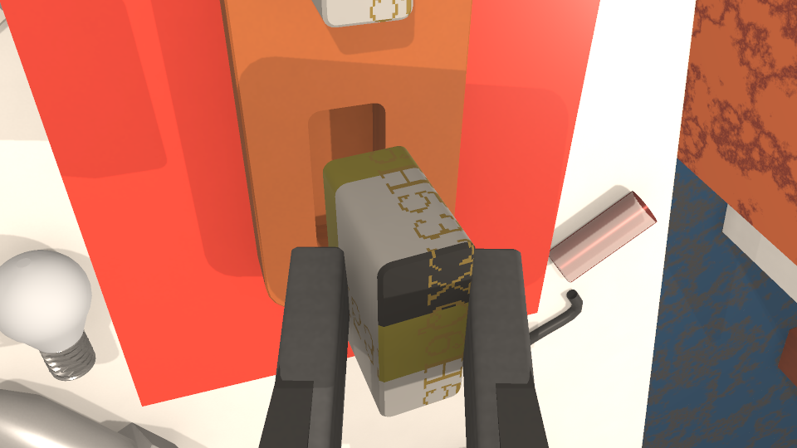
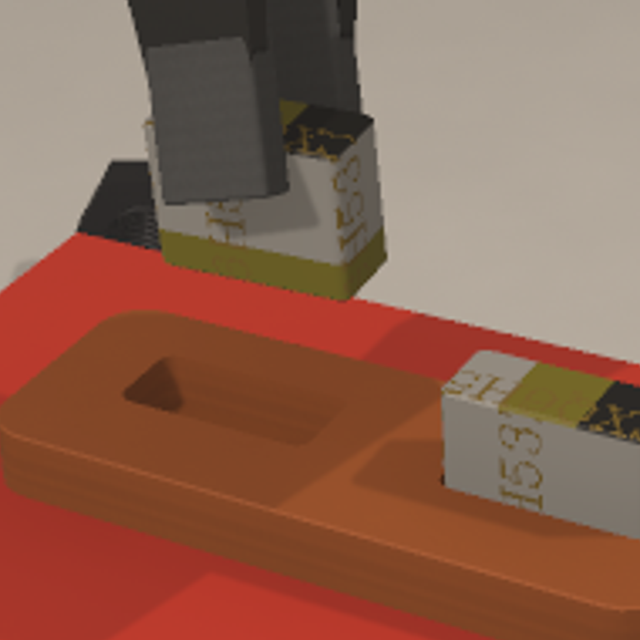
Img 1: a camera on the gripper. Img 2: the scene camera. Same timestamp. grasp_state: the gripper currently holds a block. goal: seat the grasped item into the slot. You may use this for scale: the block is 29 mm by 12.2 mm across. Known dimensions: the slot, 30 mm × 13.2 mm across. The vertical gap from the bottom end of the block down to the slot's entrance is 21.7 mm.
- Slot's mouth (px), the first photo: [349, 181]
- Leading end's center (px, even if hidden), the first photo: [367, 232]
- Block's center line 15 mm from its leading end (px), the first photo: [405, 302]
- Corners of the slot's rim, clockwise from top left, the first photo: [307, 112], [385, 101], [385, 239], [317, 252]
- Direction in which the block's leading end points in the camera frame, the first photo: [-0.37, -0.60, 0.71]
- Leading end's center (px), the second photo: [274, 261]
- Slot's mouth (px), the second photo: [232, 399]
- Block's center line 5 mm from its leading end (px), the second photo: [270, 229]
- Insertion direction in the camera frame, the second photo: [0.09, 0.88, 0.46]
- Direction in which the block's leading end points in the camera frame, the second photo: [0.14, 0.86, 0.49]
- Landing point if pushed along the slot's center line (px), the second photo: [283, 399]
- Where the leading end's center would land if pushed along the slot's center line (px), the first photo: [331, 153]
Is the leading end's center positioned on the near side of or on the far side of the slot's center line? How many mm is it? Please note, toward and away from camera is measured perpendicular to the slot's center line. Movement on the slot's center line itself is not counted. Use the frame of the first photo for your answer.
Near side, 7.0 mm
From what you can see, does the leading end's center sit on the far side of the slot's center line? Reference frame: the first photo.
No
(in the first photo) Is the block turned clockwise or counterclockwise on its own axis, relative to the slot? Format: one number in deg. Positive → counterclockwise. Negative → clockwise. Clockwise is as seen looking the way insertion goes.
+1
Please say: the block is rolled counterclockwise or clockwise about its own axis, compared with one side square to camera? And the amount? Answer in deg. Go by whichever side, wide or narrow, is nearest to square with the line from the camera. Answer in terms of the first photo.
Clockwise, 20 degrees
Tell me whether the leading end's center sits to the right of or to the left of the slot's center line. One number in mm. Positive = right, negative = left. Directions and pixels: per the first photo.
-0.8
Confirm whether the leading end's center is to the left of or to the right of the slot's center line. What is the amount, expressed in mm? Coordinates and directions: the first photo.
Left, 0.8 mm
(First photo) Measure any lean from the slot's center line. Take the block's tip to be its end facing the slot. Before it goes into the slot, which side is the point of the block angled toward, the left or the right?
It's angled toward the left.
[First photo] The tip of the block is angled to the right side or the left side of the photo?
It is angled to the left side.
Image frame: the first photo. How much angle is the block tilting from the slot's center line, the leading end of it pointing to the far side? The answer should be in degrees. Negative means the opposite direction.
-2
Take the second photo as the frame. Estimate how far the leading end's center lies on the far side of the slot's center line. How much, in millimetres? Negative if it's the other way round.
-1.1
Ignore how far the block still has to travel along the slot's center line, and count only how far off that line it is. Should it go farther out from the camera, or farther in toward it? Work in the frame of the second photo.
Farther out from the camera, 1.1 mm.
